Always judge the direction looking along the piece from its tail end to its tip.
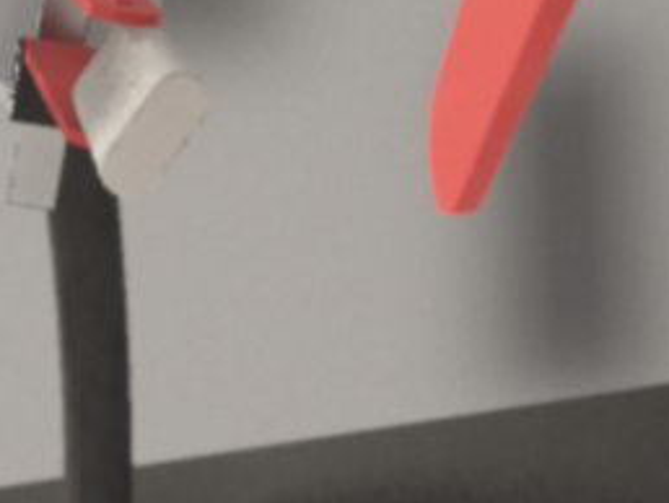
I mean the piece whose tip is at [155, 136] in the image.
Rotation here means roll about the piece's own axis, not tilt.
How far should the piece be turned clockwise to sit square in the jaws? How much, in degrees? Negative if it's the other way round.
26
